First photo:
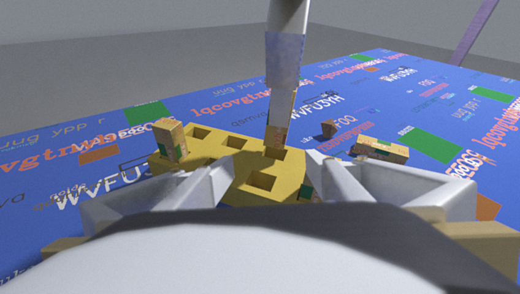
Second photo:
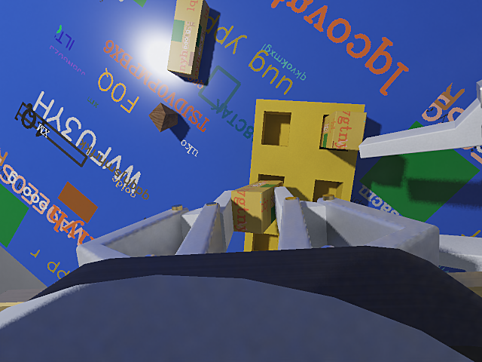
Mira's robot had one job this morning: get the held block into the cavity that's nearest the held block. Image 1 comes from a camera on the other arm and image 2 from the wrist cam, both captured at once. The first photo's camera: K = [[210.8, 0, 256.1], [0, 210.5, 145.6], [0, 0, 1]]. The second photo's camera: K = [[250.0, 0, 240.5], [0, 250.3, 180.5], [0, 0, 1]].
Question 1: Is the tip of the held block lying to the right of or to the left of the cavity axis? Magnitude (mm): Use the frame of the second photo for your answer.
Right, 2.3 mm
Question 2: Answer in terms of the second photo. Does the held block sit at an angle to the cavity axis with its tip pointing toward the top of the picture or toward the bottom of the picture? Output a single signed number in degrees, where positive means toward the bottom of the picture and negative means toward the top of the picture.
3
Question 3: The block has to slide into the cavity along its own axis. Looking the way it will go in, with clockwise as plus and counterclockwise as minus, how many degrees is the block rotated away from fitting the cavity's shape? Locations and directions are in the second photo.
-6°
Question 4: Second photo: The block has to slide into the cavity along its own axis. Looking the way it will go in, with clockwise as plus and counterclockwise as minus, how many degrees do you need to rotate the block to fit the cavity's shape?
+6°
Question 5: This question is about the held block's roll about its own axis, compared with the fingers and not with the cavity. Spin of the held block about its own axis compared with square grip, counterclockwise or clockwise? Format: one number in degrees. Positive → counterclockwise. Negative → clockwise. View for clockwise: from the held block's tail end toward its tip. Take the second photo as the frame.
-4
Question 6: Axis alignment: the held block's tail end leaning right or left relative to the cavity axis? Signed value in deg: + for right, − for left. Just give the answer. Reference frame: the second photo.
-10
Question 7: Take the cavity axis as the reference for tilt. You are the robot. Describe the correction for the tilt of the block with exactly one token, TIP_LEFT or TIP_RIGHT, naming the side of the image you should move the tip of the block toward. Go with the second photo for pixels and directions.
TIP_LEFT
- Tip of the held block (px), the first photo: (274,144)
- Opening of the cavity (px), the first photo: (274,152)
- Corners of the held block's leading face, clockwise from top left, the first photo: (266,138), (285,143), (283,150), (263,145)
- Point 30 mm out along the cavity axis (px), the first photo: (276,129)
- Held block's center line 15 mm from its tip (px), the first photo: (277,131)
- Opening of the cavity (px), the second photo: (269,190)
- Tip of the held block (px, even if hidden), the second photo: (272,195)
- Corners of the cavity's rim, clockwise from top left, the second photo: (258,173), (284,176), (281,207), (255,204)
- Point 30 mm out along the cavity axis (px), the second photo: (267,199)
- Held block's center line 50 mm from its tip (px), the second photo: (251,209)
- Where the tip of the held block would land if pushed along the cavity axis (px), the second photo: (272,191)
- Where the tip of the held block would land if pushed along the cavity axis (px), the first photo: (273,153)
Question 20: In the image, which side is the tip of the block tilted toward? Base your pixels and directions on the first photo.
Left
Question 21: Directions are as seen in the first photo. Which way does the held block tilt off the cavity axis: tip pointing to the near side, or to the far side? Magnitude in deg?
Near side, 9 deg
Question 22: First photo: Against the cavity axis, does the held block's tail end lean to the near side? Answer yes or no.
No
